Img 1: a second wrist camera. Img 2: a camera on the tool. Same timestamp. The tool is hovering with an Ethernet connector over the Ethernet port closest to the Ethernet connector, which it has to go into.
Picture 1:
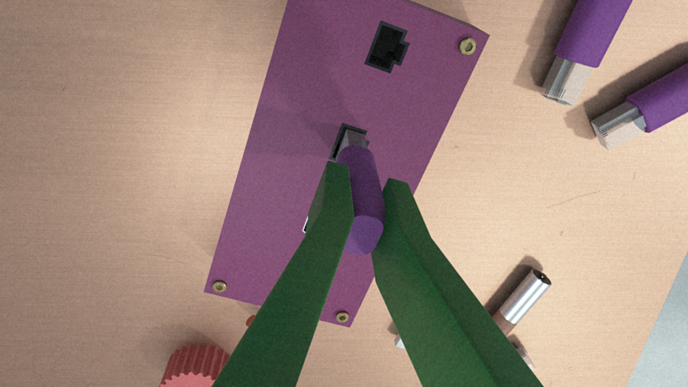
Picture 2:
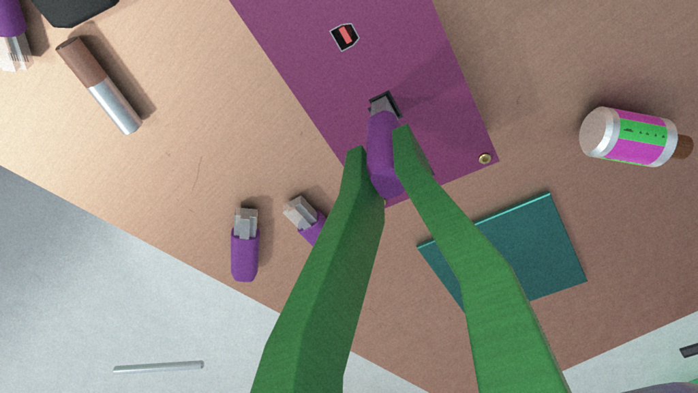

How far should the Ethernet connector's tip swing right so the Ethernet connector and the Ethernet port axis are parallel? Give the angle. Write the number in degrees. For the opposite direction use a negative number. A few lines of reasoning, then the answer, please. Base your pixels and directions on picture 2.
Tip at (384, 110)
50 mm back along its center line: (387, 180)
If it were straight, that would be at (396, 186)
The difference has a component of 7.7 px left
At about 2.99 px/mm, that's 7.7 / 2.99 = 2.6 mm
Its back end leans asin(2.6 / 50) = 3° that way, so its tip points right
So: -3
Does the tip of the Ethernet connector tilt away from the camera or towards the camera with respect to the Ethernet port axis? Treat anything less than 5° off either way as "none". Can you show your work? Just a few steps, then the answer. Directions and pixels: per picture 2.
Tip at (384, 110)
50 mm back along its center line: (387, 180)
If it were straight, that would be at (396, 186)
The difference has a component of 6.8 px towards the camera
At about 2.31 px/mm, that's 6.8 / 2.31 = 2.9 mm
Its back end leans asin(2.9 / 50) = 3° that way, so its tip points away from the camera
So: none
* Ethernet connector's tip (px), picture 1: (350, 145)
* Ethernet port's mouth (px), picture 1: (347, 145)
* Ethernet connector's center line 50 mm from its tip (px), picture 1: (361, 232)
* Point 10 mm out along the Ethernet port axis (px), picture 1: (349, 156)
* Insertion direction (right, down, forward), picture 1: [-0.05, -0.47, 0.88]
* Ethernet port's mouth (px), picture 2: (386, 108)
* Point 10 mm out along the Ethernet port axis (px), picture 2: (388, 121)
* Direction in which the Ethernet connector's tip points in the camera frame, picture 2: [0.04, -0.61, 0.79]
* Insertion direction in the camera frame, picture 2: [-0.02, -0.65, 0.76]
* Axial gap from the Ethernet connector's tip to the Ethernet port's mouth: 0.6 mm
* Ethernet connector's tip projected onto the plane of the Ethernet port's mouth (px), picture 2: (384, 109)
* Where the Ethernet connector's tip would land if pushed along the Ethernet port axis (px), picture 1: (349, 145)
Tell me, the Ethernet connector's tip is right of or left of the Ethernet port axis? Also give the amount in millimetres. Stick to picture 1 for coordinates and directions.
Right, 0.8 mm
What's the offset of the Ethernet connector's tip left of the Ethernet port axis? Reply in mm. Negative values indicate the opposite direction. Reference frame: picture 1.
-0.8
